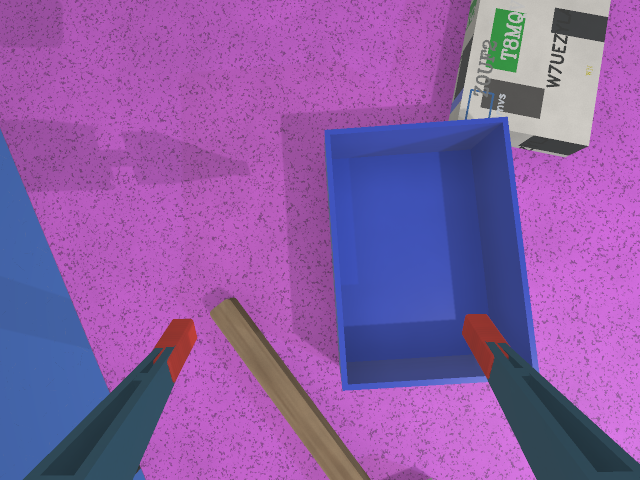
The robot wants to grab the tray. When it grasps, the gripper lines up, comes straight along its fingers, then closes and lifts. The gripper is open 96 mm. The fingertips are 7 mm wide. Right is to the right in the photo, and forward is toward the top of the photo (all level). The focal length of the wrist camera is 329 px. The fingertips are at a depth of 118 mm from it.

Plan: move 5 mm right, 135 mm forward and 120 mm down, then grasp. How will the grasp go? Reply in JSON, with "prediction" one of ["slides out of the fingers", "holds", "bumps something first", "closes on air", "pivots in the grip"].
{"prediction": "bumps something first"}

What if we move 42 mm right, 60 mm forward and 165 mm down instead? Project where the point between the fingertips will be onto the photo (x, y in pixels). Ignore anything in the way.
(376, 223)

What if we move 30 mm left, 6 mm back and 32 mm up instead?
(213, 370)

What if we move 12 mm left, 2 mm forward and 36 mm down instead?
(301, 308)

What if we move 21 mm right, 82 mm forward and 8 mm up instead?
(387, 95)

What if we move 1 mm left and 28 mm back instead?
(326, 408)

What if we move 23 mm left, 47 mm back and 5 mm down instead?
(266, 457)

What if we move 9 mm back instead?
(328, 352)

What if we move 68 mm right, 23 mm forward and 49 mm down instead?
(462, 265)
